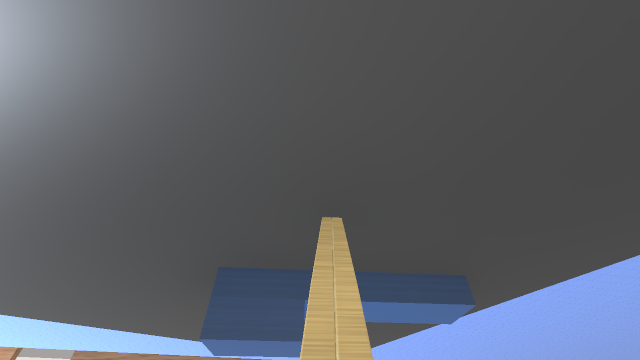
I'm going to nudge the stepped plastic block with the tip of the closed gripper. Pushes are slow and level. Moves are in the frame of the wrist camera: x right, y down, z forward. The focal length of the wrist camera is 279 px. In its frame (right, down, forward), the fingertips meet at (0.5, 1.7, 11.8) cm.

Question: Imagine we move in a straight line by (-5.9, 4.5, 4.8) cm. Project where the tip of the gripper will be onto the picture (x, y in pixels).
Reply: (228, 285)

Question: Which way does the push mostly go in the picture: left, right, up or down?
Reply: left

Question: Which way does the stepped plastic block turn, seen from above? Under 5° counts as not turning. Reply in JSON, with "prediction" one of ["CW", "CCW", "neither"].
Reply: {"prediction": "CCW"}
